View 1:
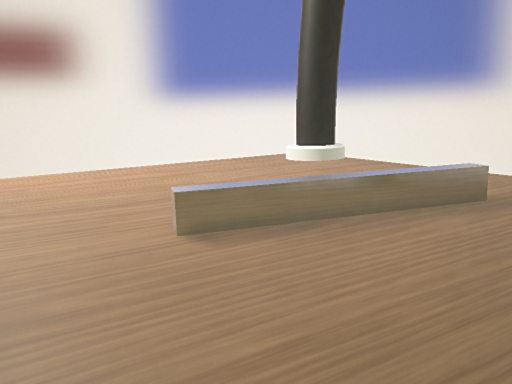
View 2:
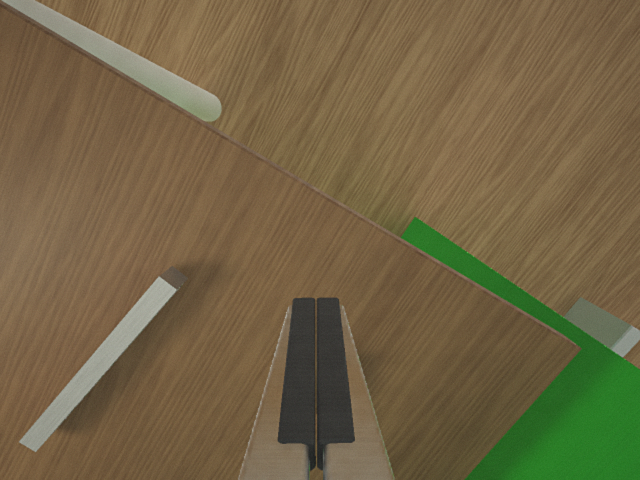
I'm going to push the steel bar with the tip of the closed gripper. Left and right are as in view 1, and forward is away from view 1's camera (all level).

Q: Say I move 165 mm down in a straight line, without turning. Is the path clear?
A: Yes
